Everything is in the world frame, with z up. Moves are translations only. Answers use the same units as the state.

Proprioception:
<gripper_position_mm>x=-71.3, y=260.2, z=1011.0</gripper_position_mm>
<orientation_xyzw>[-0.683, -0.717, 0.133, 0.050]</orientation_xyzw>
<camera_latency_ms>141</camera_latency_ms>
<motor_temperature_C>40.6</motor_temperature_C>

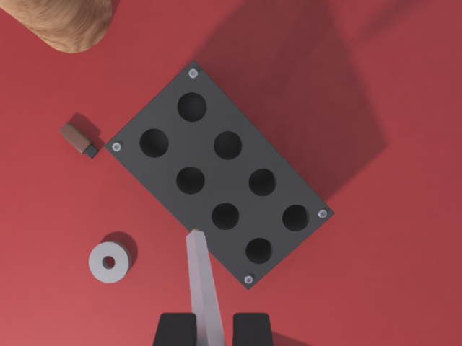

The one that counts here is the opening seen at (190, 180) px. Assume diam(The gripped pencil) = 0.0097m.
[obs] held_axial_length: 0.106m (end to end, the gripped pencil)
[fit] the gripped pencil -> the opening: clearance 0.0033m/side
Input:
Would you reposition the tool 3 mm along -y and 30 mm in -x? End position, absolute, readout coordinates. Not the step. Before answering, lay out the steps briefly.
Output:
Now at x=-71.3, y=260.2, z=1011.0
Move by x=-30.0, y=-3.0, z=0.0
x: -71.3 - 30.0 = -101.3
y: 260.2 - 3.0 = 257.2
z: 1011.0 + 0.0 = 1011.0
So: x=-101.3, y=257.2, z=1011.0
